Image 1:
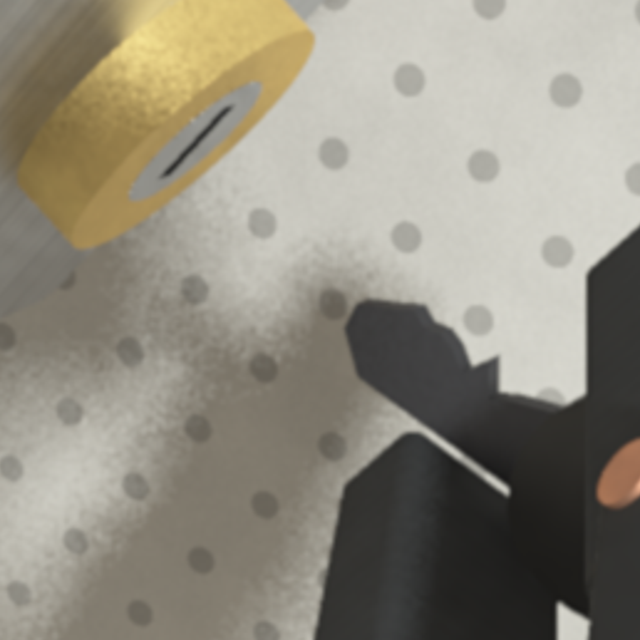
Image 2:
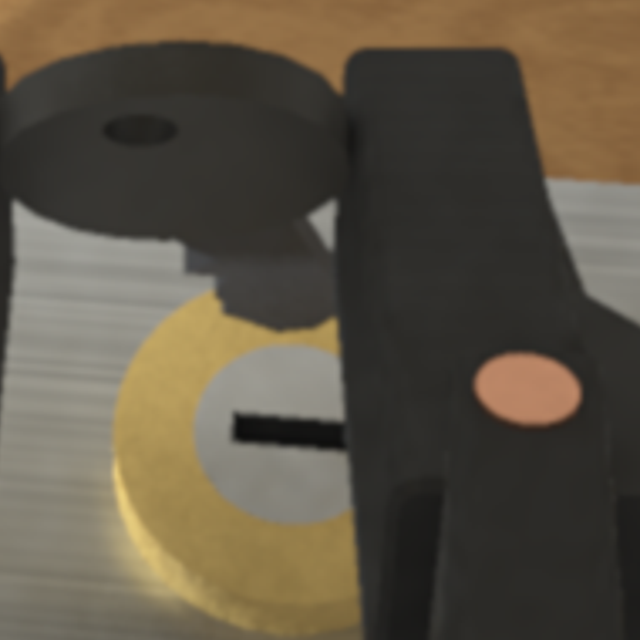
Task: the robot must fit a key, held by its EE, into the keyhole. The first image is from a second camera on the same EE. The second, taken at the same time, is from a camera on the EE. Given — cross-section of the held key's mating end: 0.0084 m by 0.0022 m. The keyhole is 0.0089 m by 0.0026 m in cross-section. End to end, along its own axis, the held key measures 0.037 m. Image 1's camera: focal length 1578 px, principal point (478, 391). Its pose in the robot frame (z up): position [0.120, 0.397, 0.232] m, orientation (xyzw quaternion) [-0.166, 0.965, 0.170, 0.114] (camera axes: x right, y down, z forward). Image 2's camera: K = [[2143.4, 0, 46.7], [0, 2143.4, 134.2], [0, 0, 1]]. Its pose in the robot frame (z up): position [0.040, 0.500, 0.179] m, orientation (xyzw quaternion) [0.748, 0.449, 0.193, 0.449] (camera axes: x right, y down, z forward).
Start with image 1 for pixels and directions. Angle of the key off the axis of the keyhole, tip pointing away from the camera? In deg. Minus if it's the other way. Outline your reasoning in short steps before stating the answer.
If it were straight, the key would be seen about 87° from end-on
It's seen about 73° from end-on
Its rear end leans 87 - 73 = 14° towards the camera, so its tip points away from the camera
Answer: 14
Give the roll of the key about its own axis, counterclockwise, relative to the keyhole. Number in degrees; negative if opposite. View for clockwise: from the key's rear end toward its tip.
4
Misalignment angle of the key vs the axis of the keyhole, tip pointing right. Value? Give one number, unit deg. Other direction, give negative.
-11
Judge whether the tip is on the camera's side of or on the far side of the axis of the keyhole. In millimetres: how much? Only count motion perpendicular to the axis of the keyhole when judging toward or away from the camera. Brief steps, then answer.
Image 1: tip at (356, 313), keyhole at (195, 141)
Image 2: tip at (296, 315), keyhole at (291, 432)
Let g be the gap along the axis, d the offset away from image 1's camera, and s the offset to the right in image 1
s ≈ 0.4 mm
In image 1 it looks 18.8 mm out along the axis: 0.98 g + 0.2 d = 18.8
In image 2 it looks 7.6 mm out along the axis: 0.41 g + 0.84 d + 0.34 s = 7.6
Solving: g = 19.3 mm, d = -0.5 mm
Answer: 0.5 mm to the camera's side
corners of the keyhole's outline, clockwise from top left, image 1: (223, 107), (236, 103), (170, 174), (155, 179)
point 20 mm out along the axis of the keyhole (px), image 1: (358, 322)
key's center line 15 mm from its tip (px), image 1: (500, 418)
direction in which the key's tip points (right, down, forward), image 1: [-0.79, -0.57, 0.21]
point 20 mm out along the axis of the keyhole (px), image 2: (305, 307)
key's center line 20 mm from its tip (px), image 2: (211, 200)
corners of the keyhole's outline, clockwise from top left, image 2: (232, 411), (352, 421), (351, 453), (230, 443)
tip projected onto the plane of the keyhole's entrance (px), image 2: (283, 436)
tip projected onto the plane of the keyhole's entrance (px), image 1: (198, 137)
